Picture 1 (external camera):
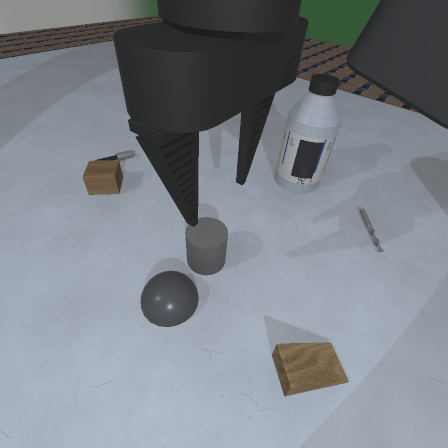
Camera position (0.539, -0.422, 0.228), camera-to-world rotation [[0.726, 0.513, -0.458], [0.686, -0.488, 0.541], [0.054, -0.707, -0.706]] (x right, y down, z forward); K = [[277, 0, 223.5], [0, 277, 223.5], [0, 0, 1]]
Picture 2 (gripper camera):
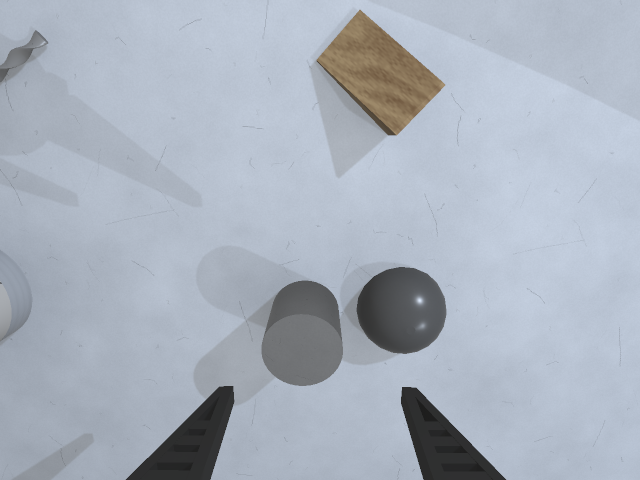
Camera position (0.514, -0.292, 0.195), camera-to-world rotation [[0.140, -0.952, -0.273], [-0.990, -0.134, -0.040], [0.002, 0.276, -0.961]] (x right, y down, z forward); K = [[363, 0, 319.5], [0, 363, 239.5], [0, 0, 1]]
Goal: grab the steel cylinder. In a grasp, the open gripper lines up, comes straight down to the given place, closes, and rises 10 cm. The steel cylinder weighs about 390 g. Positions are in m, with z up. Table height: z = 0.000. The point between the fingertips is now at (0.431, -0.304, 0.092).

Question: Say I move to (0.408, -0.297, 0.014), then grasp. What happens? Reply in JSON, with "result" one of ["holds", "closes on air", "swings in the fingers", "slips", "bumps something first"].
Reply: {"result": "holds"}

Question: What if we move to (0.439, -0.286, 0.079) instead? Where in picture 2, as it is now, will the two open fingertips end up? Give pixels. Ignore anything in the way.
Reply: (196, 344) and (351, 345)

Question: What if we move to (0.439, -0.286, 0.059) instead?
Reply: (212, 318) and (347, 319)

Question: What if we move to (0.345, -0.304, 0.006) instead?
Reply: (254, 415) and (343, 415)

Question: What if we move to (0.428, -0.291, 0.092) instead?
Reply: (196, 398) and (363, 398)

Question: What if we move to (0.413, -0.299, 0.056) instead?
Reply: (238, 370) and (364, 371)

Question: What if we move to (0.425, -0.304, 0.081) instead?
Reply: (239, 387) and (391, 388)

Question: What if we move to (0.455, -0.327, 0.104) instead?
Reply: (313, 361) and (507, 362)
